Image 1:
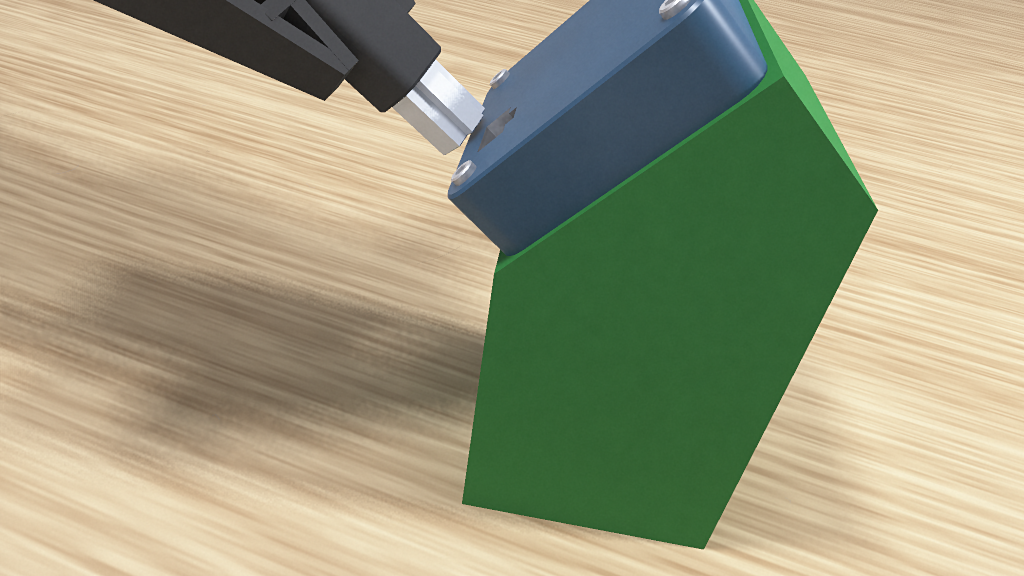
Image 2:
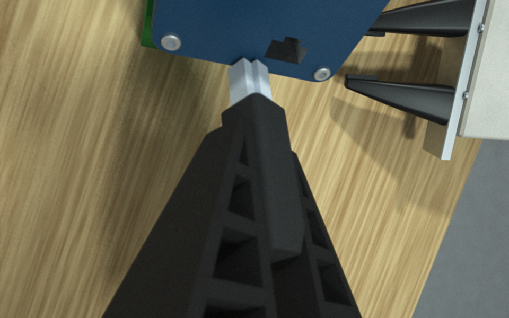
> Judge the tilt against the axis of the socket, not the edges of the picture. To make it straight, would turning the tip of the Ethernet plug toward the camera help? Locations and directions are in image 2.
No

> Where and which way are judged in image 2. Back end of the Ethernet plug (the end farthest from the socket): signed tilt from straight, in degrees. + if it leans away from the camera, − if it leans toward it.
2°

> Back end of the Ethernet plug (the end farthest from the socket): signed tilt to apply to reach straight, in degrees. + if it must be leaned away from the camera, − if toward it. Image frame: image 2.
-2°

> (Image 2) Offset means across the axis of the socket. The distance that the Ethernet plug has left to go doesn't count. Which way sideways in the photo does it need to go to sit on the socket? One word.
right

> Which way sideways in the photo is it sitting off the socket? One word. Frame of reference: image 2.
left

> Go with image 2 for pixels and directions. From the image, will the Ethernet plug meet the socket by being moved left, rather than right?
No

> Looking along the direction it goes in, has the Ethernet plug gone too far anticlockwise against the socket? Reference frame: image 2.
No

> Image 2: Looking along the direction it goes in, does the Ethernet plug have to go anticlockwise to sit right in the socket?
Yes

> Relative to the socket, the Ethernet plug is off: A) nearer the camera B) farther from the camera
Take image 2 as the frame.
B

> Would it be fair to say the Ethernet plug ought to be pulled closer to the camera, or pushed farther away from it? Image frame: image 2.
pulled

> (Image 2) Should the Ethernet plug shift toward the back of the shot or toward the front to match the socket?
Toward the front
